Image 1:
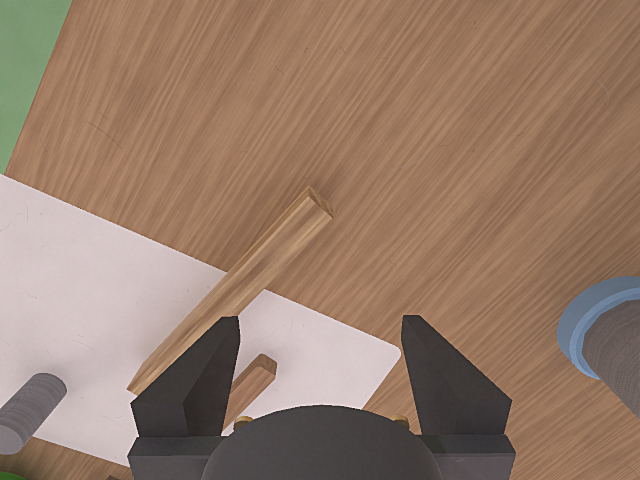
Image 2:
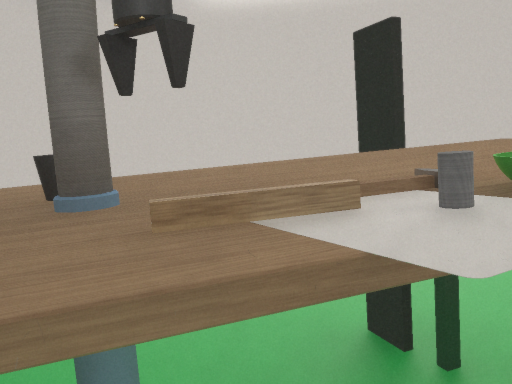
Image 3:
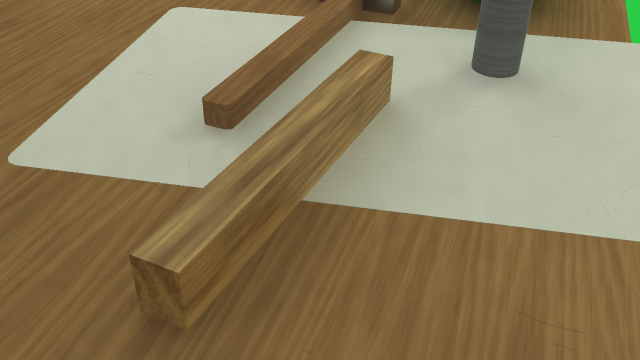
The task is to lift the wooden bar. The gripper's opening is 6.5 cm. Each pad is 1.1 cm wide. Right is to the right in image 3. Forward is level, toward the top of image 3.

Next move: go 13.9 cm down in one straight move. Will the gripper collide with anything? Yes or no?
Yes
